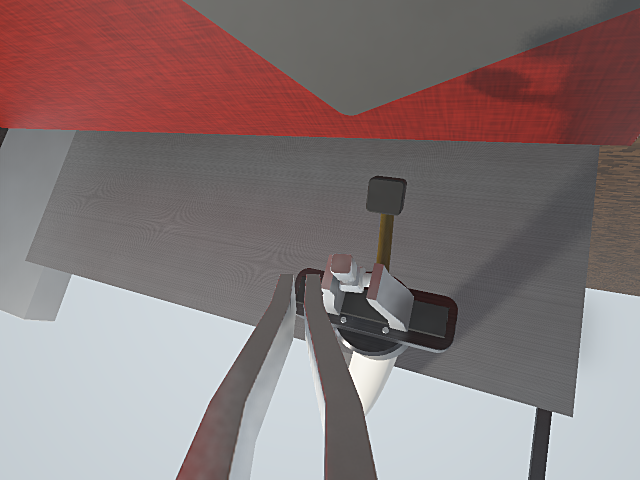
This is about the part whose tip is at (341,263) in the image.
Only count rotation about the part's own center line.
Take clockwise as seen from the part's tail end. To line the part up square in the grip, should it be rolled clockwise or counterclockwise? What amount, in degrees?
7° counterclockwise
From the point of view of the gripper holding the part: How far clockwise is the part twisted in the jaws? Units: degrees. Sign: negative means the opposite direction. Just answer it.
7
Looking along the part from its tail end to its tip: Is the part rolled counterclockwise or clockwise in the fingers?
Clockwise
